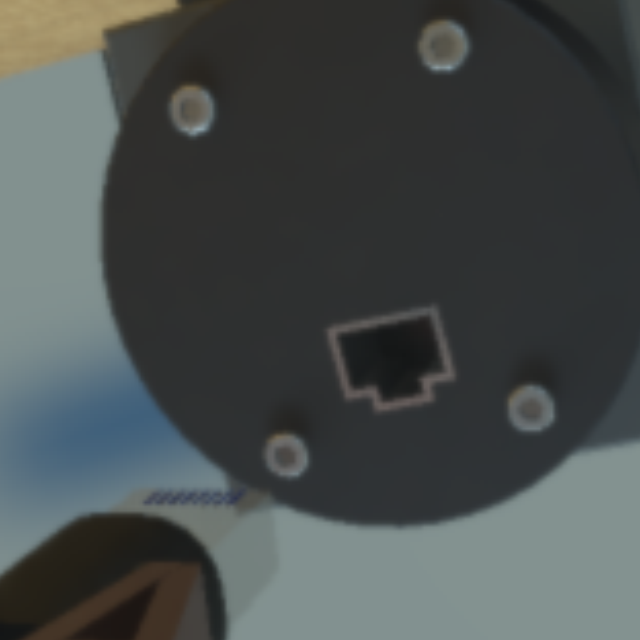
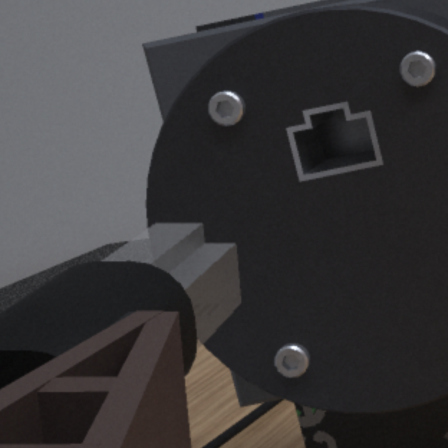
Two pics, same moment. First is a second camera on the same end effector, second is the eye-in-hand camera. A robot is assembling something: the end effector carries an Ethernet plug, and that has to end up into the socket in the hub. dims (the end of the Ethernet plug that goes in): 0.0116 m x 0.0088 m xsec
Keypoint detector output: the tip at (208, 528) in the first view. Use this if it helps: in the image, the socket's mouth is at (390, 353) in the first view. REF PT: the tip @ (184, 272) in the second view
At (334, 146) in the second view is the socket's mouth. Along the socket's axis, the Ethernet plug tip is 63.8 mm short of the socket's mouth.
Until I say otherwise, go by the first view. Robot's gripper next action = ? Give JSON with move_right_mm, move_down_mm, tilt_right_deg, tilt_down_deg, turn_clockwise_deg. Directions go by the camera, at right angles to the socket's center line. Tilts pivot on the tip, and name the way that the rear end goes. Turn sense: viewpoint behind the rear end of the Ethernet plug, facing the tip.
{"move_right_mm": -1.1, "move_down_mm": 3.3, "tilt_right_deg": -1, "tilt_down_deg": 3, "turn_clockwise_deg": -11}
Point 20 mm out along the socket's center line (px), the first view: (345, 403)
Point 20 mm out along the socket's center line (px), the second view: (303, 168)
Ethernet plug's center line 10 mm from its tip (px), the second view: (145, 306)
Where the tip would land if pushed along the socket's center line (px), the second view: (328, 165)
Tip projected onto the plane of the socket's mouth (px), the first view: (397, 326)
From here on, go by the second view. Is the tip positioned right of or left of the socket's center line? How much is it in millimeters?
1 mm left
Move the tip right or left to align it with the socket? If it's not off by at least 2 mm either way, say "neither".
neither
